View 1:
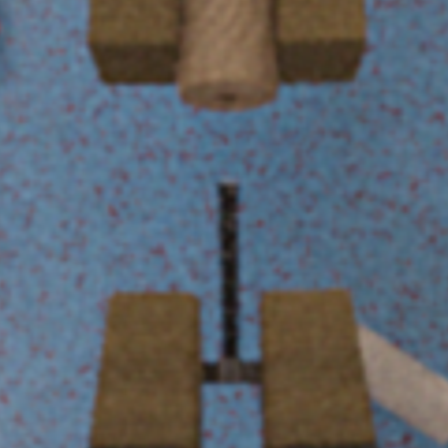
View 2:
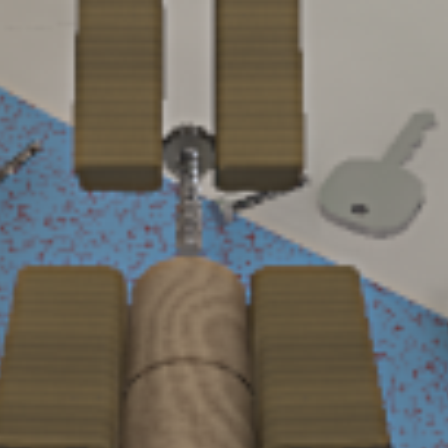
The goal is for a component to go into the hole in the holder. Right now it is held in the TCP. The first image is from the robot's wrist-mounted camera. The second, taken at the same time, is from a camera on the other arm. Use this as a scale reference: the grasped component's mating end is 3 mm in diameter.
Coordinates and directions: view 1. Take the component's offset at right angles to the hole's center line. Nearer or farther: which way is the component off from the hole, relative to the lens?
Farther
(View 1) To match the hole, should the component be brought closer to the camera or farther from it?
Closer
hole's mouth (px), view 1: [228, 98]
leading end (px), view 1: [228, 182]
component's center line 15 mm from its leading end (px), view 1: [229, 301]
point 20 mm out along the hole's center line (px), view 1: [230, 253]
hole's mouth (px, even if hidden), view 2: [188, 300]
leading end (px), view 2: [189, 249]
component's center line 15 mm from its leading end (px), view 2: [188, 185]
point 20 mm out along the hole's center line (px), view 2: [188, 198]
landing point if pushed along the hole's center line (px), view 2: [189, 307]
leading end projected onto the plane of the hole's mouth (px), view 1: [227, 100]
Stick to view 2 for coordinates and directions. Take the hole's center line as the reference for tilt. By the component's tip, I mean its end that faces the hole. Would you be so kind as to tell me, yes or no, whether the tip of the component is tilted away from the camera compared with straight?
No
